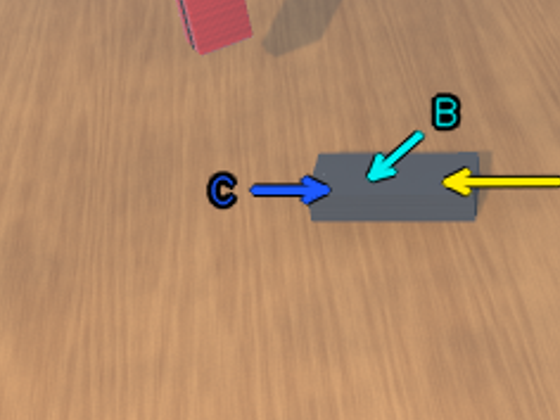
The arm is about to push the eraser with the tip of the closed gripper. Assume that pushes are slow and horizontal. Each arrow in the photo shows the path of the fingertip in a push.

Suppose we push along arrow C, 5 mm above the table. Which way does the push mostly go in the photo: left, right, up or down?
right

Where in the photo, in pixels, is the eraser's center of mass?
(396, 186)

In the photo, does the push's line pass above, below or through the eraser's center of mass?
Through it

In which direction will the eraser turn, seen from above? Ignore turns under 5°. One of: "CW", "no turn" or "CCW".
no turn
